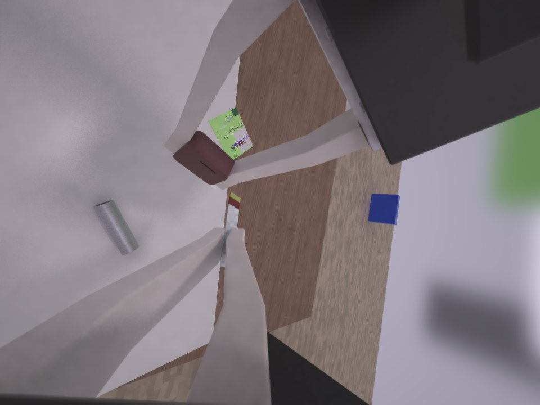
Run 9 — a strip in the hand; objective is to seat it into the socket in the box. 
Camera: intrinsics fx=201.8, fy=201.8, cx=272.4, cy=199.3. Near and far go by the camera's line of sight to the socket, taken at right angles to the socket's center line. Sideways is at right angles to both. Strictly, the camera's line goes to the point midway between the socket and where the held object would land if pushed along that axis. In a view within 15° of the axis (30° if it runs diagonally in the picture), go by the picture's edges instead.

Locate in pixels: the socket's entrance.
[207, 167]
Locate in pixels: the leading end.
[235, 195]
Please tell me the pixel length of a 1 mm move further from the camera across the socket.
0.7
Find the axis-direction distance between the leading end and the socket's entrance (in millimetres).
6.2 mm
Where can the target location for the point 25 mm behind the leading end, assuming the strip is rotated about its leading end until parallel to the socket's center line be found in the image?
[223, 223]
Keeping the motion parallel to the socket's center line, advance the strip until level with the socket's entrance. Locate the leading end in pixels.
[238, 188]
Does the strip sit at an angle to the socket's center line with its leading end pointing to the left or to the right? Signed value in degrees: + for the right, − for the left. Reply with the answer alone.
-15
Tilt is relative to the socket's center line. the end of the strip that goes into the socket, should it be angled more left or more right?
right
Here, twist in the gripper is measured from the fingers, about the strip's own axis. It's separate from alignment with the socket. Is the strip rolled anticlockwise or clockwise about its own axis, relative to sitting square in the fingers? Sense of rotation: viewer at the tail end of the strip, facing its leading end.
Anticlockwise
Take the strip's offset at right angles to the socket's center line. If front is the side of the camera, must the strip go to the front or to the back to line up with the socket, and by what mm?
To the front, 8.6 mm.
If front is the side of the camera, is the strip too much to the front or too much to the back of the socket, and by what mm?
Too much to the back, 8.6 mm.
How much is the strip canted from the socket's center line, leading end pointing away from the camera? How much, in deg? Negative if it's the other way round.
-2
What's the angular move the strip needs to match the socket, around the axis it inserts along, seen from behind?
14 degrees counterclockwise
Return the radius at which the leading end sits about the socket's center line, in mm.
28.5 mm
